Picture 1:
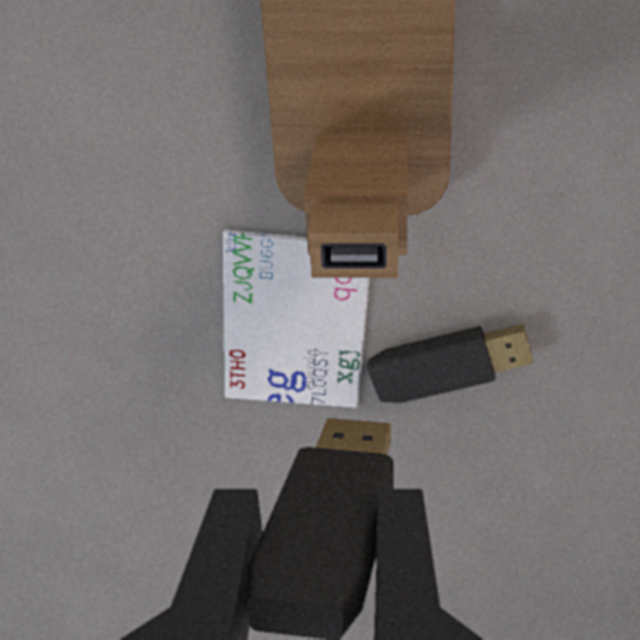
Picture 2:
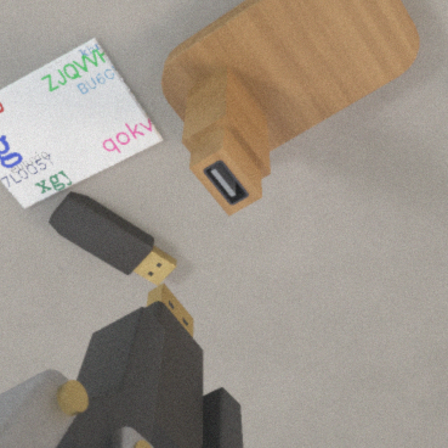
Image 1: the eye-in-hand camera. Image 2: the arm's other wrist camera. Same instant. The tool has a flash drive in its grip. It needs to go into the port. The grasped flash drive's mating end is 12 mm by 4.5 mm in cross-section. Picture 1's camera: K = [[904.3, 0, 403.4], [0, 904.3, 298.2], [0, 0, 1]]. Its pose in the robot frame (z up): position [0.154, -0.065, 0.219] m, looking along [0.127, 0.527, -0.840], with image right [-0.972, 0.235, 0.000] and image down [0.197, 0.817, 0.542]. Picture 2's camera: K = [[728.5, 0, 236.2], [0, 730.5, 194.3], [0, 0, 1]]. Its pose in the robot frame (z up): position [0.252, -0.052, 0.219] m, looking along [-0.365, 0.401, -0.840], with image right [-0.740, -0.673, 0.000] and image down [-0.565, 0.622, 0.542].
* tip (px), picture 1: (359,429)
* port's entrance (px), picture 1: (353,256)
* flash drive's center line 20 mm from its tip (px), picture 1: (336,496)
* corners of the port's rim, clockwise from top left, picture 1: (323,245), (383,245), (383,266), (324,266)
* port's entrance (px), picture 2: (226,183)
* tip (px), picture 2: (171,305)
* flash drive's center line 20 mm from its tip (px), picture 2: (166,355)
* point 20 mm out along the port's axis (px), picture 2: (225,227)
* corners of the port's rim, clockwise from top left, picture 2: (204,170), (220,161), (247,195), (231,203)
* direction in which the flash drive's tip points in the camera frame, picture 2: [-0.04, -0.37, 0.93]
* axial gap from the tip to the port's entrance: 36 mm
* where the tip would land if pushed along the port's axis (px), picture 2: (181,217)
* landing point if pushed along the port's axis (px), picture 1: (365,320)

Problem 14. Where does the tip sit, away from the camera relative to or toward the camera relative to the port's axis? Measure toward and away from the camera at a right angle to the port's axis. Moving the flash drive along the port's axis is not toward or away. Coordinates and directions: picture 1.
away

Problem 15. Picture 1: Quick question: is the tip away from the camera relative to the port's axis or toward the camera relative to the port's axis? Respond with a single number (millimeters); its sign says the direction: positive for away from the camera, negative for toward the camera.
16

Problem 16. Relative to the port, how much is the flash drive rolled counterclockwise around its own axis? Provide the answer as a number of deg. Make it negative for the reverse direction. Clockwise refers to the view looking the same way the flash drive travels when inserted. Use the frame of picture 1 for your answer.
0

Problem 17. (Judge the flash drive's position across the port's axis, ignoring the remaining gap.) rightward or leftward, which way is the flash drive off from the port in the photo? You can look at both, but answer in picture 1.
rightward

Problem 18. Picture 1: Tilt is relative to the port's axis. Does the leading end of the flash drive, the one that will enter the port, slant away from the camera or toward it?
away
